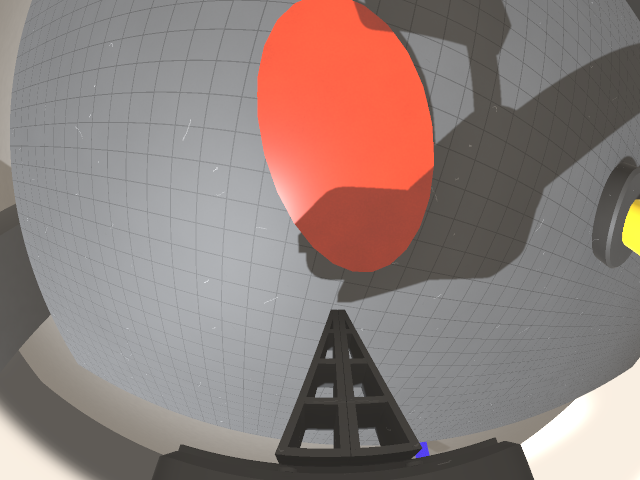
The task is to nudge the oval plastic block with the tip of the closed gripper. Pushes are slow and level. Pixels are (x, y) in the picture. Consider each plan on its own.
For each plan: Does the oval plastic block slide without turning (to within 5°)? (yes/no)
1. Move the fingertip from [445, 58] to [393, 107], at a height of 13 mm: yes
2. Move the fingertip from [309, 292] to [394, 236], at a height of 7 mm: no
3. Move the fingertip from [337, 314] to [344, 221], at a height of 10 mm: yes
